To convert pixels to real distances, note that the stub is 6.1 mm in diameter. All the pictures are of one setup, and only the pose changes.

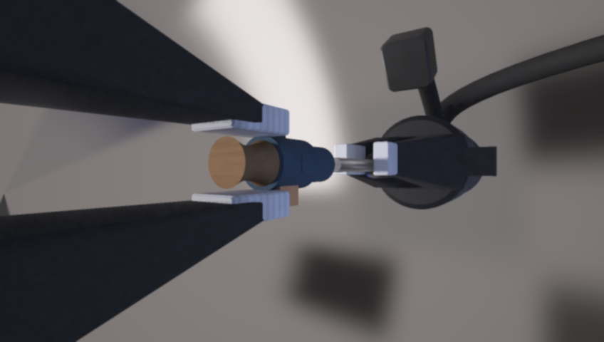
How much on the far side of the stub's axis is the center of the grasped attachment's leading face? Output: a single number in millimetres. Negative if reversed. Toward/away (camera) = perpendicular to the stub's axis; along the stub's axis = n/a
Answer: 0.0

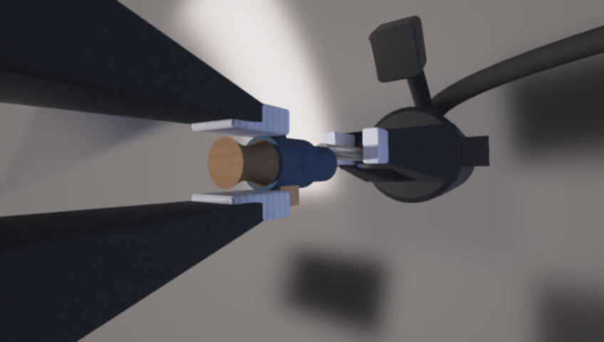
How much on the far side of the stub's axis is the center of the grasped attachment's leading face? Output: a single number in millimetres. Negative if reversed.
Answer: -1.6

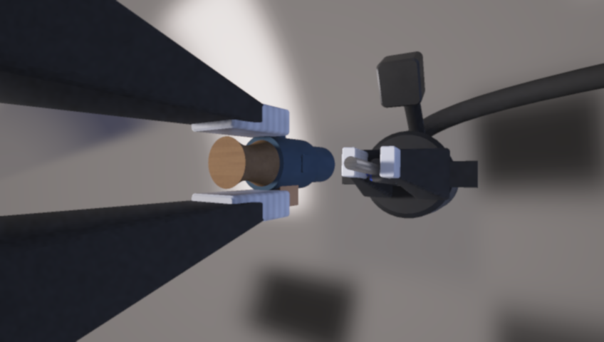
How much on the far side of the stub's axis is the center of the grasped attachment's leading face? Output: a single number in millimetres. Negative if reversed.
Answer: 2.6

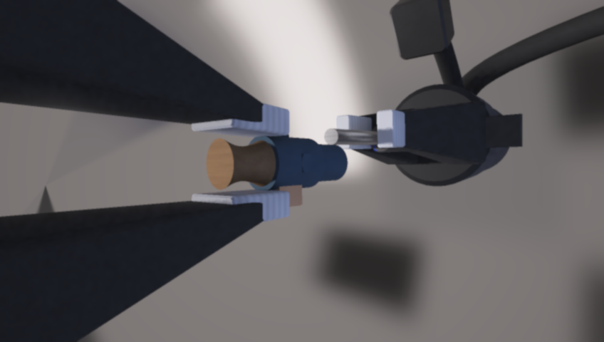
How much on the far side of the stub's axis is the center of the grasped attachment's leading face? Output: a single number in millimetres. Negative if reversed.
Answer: -1.7

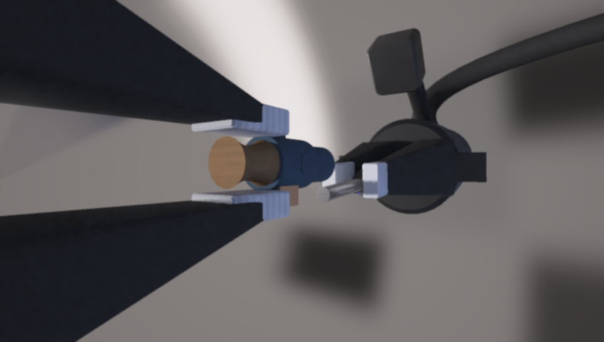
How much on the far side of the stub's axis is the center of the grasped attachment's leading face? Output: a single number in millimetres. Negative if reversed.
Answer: -2.8

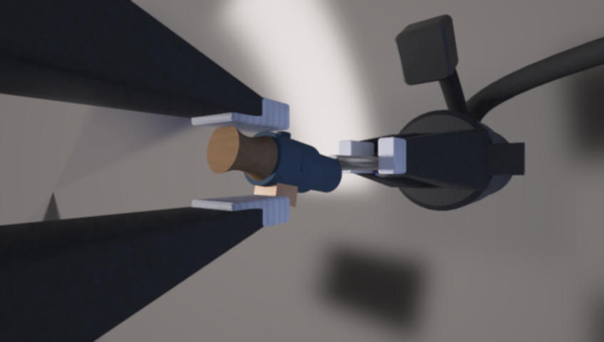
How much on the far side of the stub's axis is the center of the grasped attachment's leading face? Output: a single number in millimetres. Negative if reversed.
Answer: -0.1

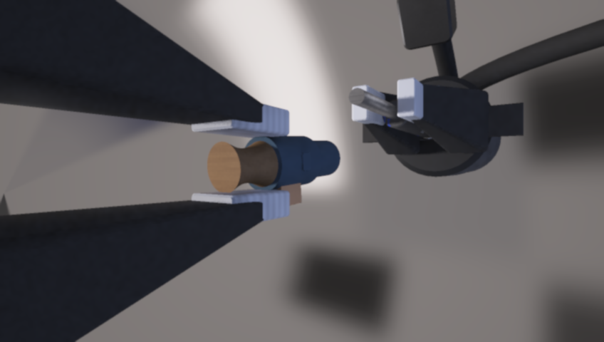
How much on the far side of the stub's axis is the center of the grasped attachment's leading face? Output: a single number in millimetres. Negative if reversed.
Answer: 5.4

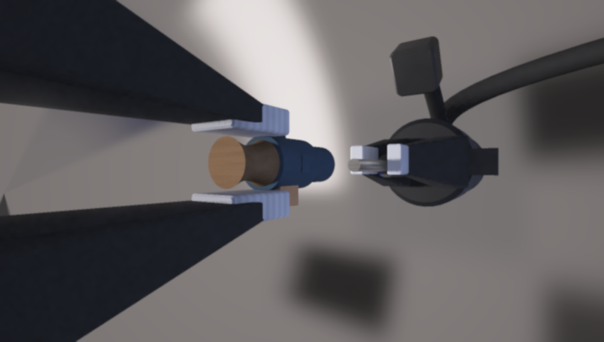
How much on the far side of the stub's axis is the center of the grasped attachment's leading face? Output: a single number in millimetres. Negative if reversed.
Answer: 0.0
